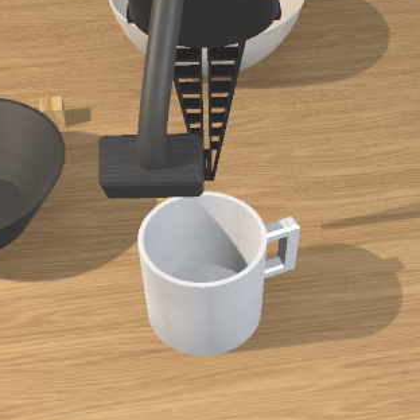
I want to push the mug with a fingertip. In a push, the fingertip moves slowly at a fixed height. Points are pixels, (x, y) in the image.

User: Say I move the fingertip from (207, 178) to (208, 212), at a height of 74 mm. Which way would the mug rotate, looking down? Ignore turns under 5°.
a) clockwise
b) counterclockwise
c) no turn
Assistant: c
